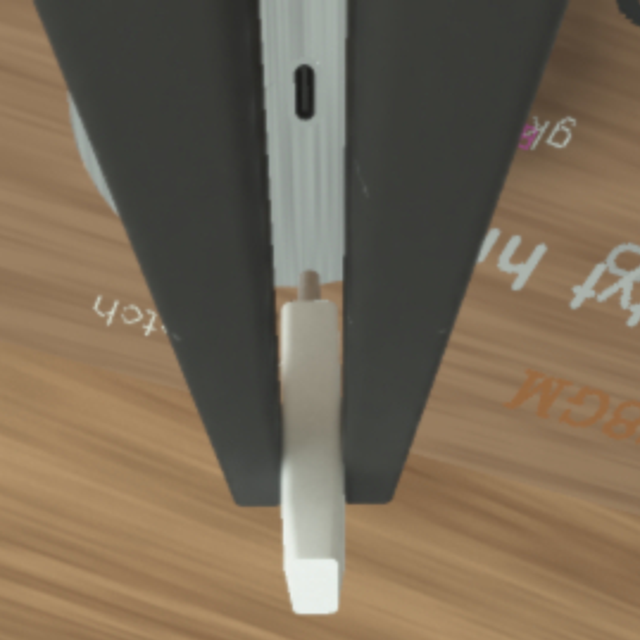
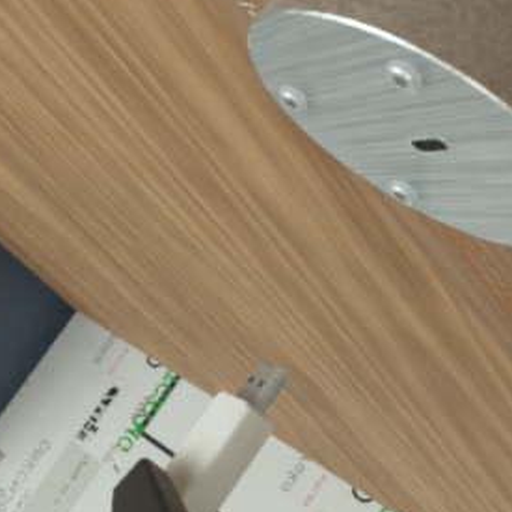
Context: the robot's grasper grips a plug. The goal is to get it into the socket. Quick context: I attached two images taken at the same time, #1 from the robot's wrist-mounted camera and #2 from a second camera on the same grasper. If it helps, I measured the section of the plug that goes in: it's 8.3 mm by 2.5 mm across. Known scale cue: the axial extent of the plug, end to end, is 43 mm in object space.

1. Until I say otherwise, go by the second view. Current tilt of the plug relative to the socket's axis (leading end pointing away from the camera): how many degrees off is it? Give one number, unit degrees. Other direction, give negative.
0
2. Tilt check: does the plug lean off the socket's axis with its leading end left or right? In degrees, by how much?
0 degrees
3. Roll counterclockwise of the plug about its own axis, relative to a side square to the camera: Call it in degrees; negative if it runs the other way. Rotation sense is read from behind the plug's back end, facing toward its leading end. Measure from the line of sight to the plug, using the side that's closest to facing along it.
-24
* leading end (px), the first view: (309,297)
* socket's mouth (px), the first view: (304,92)
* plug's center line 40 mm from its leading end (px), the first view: (314,563)
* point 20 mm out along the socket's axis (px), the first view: (306,182)
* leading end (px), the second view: (274,368)
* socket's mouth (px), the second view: (429,145)
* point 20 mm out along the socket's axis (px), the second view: (356,249)
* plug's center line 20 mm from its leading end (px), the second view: (197,480)
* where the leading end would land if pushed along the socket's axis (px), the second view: (429,145)
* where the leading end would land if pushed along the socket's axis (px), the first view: (305,92)
